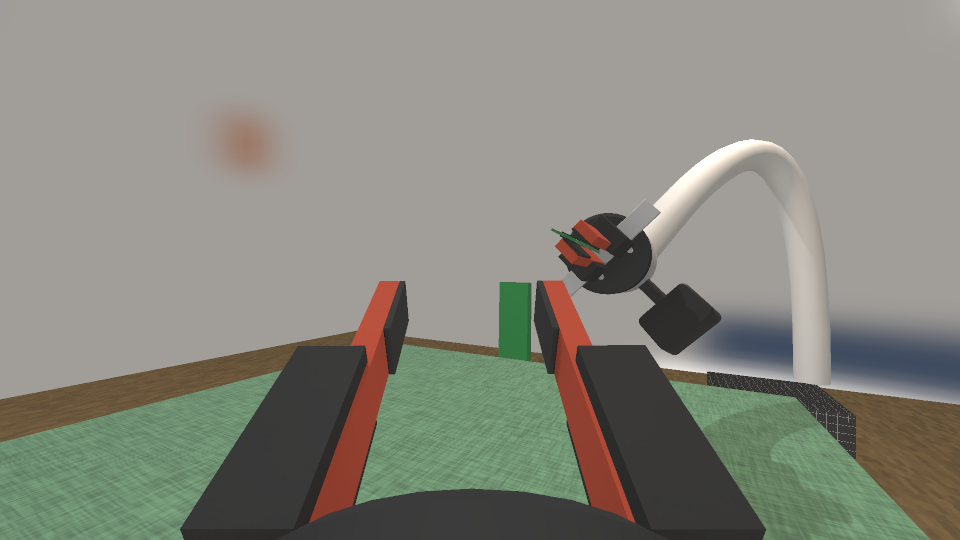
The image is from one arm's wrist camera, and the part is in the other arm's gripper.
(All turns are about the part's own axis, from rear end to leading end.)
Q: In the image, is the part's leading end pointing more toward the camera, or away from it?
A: toward
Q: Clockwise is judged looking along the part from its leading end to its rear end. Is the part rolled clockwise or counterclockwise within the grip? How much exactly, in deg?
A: counterclockwise, 19°
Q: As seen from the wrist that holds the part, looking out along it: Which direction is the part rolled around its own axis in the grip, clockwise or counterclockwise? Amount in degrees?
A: clockwise, 19°
